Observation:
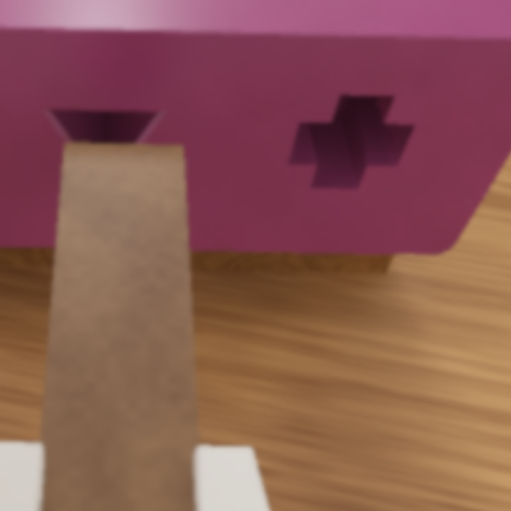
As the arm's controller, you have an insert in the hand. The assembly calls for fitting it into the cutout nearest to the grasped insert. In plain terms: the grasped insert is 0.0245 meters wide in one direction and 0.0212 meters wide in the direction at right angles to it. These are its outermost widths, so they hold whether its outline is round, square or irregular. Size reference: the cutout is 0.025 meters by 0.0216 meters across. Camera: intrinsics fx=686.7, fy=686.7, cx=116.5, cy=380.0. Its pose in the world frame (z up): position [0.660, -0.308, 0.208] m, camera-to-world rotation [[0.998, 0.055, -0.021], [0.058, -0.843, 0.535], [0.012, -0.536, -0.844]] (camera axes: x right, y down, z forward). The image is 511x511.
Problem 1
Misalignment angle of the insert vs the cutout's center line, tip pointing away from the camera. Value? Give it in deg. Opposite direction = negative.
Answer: 0.0

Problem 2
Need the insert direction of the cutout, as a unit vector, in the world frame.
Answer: [-0.04, 1.00, 0.00]

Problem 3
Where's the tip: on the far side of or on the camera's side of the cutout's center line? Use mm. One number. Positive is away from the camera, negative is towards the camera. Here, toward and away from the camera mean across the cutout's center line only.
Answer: -5.6

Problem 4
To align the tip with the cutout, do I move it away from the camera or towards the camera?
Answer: away

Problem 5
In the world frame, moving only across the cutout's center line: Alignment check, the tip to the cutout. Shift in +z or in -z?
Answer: -z

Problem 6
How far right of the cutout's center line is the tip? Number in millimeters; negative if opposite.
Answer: 4.5
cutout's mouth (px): (104, 140)
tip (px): (123, 171)
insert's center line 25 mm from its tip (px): (122, 258)
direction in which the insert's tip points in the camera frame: [0.02, -0.84, 0.54]
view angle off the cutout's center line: 38.4°
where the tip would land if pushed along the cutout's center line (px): (124, 120)
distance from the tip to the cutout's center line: 7.2 mm
